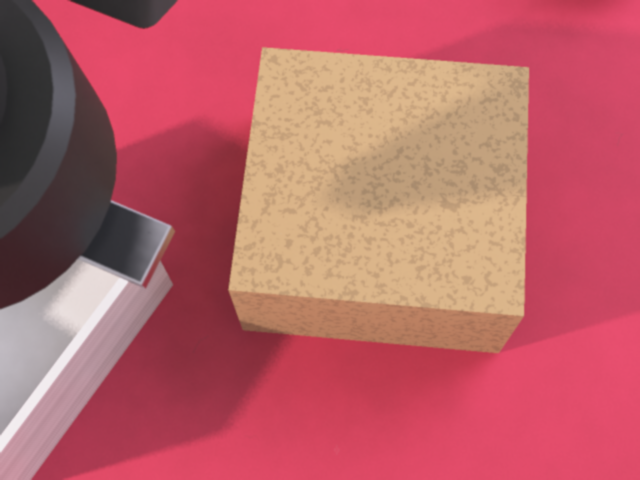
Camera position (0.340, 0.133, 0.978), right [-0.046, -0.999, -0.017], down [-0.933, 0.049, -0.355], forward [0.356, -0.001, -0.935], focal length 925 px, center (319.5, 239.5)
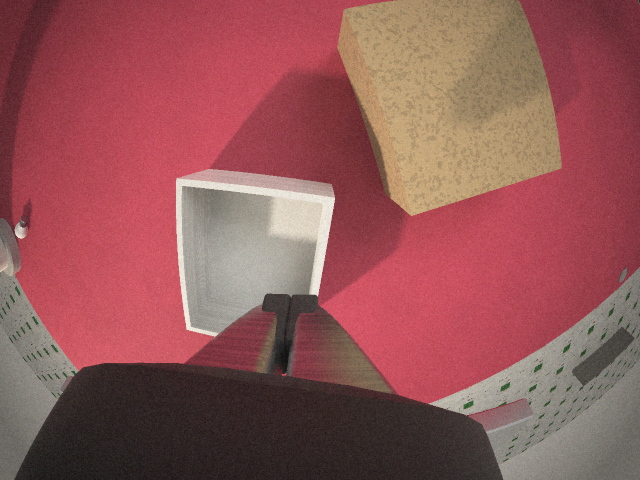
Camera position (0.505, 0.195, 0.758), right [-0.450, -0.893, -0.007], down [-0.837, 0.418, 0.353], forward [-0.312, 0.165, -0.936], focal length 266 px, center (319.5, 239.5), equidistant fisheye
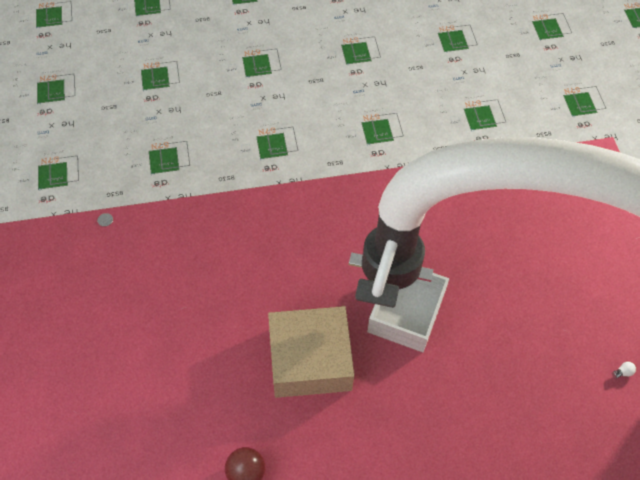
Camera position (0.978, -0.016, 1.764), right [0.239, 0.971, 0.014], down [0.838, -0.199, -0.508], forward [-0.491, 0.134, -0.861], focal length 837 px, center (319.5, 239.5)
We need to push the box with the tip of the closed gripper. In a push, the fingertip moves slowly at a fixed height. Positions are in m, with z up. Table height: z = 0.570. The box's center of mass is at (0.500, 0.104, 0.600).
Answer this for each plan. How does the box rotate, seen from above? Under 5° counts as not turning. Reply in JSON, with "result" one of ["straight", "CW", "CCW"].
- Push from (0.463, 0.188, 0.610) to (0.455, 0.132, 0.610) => {"result": "CCW"}
